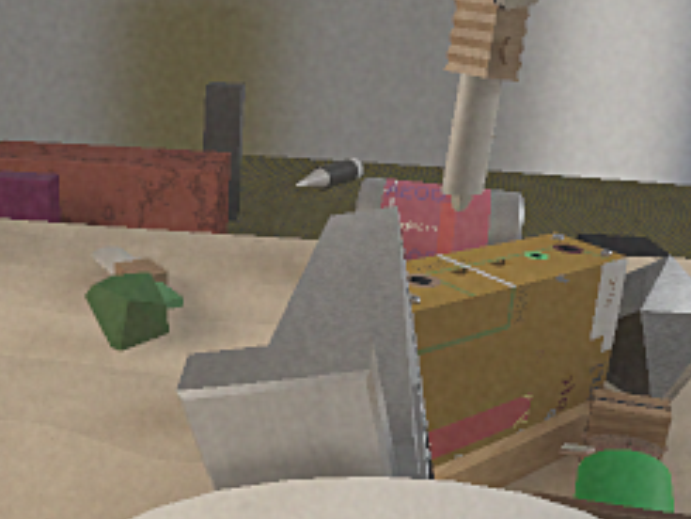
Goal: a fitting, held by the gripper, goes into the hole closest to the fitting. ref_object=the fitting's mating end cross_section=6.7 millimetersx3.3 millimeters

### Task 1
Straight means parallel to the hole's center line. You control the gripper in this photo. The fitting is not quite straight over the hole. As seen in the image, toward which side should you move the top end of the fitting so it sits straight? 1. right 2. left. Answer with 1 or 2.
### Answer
2
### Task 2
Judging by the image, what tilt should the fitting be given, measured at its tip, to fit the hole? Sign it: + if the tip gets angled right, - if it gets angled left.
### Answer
4°
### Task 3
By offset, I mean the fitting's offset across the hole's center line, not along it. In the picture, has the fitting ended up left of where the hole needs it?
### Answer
Yes
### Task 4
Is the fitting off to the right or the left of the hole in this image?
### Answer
The left
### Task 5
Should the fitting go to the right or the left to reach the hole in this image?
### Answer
The right
